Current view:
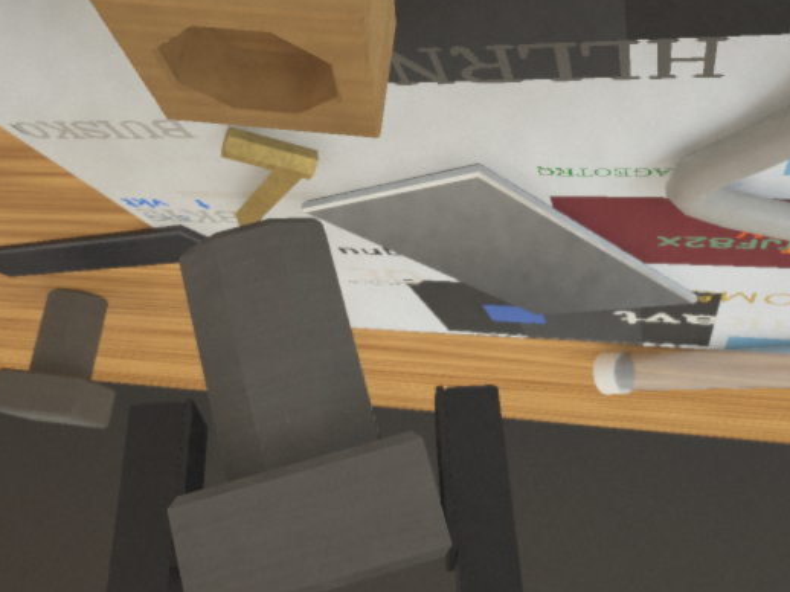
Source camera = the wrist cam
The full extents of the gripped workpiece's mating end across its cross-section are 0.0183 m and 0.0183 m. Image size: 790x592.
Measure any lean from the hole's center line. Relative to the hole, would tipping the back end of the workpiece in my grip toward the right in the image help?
No
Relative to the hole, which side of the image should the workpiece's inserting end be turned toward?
Right
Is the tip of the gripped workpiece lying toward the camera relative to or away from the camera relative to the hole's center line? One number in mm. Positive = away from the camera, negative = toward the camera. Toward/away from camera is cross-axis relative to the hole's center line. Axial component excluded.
22
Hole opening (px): (249, 77)
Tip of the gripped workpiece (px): (253, 240)
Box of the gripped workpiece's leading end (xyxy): [187, 217, 316, 261]
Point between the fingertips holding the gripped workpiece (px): (317, 406)
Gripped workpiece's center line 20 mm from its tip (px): (290, 393)
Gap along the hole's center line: 12 mm
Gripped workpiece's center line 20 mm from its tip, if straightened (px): (225, 396)
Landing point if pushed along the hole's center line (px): (268, 157)
